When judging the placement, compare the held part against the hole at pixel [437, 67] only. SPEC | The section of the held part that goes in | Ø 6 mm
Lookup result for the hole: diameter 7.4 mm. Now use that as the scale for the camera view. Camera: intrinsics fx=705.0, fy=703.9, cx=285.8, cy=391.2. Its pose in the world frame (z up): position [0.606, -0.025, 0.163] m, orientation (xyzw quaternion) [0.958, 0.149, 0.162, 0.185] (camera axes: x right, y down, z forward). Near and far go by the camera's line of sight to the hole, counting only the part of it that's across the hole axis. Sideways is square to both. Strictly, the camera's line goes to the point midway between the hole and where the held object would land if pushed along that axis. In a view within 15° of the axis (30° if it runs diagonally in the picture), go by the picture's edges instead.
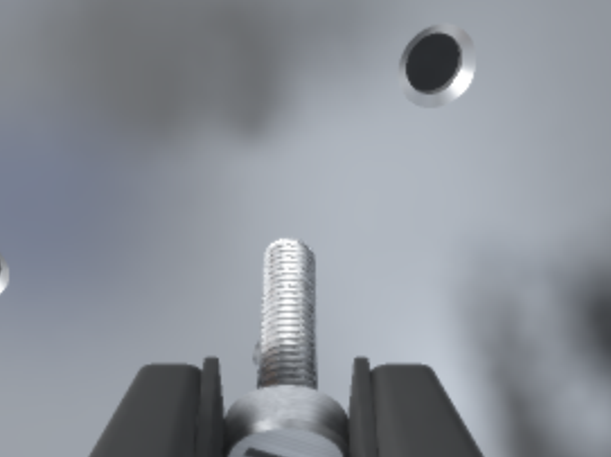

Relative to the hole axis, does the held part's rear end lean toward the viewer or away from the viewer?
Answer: away

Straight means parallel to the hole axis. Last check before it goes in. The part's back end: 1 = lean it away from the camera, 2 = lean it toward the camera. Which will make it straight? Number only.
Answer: 2

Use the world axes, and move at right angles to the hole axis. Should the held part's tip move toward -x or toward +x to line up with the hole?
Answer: +x

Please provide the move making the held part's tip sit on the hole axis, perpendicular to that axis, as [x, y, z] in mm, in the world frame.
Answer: [14.0, 20.5, 6.5]

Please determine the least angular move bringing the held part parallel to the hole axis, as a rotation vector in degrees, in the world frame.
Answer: [-12, 4, 1]

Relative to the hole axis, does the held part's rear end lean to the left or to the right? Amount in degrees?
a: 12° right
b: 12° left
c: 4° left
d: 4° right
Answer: b

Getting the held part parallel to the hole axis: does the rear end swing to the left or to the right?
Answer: right

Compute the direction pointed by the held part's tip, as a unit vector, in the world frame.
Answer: [0.07, 0.49, -0.87]

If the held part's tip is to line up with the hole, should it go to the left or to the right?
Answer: right

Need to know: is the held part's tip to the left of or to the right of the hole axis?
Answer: left

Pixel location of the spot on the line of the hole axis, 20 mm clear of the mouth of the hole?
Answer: (493, 126)

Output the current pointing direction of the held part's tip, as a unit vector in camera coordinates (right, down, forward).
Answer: [0.01, -0.77, 0.64]

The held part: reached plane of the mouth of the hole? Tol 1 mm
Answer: no

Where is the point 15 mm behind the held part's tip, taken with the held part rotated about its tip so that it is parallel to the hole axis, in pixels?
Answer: (311, 334)

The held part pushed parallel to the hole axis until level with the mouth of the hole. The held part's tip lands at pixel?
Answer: (268, 181)
